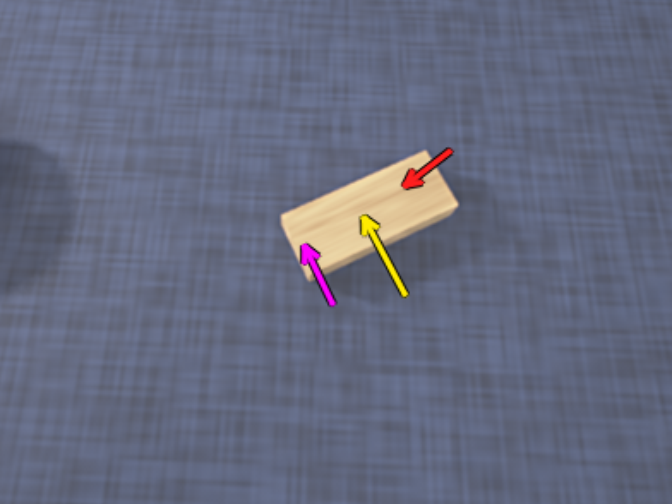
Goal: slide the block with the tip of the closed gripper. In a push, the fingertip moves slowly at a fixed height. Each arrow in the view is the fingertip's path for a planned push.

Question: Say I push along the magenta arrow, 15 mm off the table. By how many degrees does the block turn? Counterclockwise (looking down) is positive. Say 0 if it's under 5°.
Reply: -21
